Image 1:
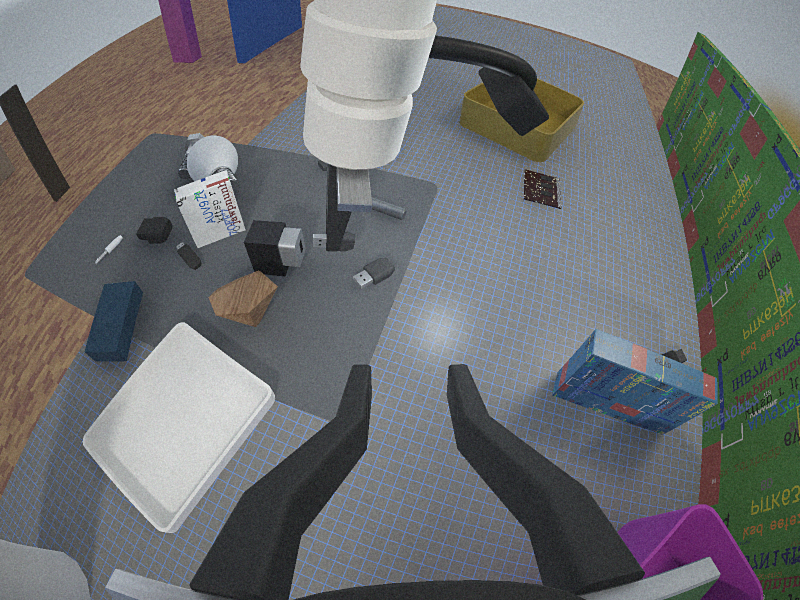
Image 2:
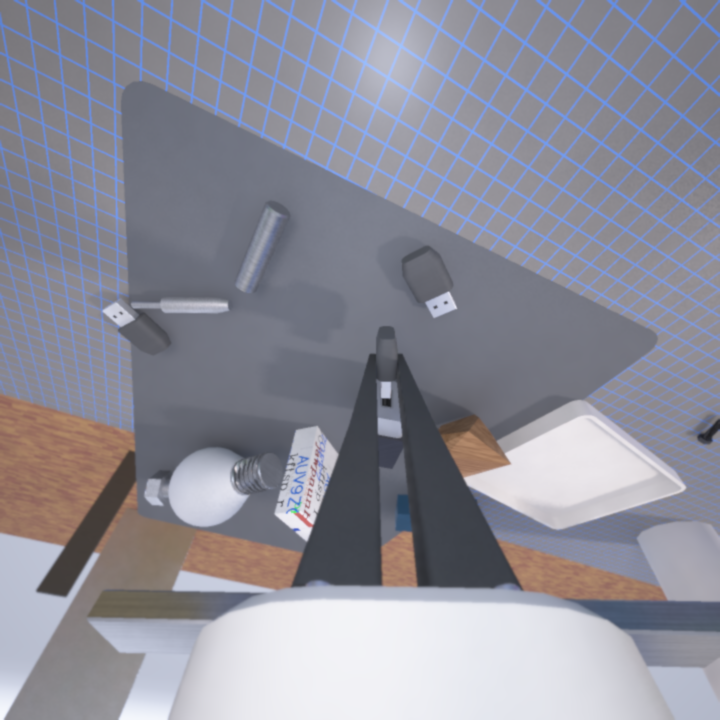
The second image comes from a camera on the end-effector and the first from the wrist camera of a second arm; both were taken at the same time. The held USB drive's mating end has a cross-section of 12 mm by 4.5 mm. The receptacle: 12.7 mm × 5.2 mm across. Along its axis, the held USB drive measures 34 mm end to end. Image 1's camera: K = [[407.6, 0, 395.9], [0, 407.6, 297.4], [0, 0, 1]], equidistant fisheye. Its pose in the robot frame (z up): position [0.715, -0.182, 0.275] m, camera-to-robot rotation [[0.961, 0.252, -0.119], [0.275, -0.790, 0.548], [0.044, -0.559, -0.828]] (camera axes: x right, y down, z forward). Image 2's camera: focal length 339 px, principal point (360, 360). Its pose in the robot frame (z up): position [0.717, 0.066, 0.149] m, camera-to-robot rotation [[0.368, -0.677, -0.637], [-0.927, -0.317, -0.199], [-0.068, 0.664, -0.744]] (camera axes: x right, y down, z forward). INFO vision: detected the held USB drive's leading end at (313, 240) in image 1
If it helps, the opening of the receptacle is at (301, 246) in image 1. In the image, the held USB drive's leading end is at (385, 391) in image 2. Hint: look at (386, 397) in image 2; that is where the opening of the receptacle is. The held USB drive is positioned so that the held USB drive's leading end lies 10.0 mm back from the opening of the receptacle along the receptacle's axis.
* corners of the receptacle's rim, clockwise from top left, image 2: (382, 388), (391, 390), (391, 407), (381, 405)
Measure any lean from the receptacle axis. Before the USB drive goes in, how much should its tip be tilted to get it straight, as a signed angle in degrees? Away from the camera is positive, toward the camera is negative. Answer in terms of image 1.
+16.0°
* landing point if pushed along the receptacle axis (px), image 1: (301, 239)
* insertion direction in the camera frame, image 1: [-0.99, -0.11, 0.02]
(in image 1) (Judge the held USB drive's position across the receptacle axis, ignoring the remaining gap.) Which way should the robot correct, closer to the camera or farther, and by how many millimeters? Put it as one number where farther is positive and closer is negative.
+1.6 mm
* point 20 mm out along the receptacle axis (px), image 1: (324, 248)
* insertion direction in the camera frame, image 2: [-0.20, 0.72, 0.66]
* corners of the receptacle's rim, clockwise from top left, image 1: (300, 239), (302, 249), (301, 253), (299, 243)
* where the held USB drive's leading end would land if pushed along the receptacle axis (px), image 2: (380, 403)
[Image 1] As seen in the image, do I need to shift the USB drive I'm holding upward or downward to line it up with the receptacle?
downward
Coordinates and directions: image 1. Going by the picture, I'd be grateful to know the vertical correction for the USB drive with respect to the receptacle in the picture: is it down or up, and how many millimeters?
Down, 5.8 mm
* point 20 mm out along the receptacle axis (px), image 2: (396, 372)
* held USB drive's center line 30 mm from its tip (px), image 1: (349, 241)
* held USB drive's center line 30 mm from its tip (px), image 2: (386, 339)
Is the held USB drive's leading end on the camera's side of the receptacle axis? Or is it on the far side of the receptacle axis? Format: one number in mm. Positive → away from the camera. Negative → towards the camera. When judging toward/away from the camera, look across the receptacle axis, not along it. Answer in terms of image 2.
-5.7
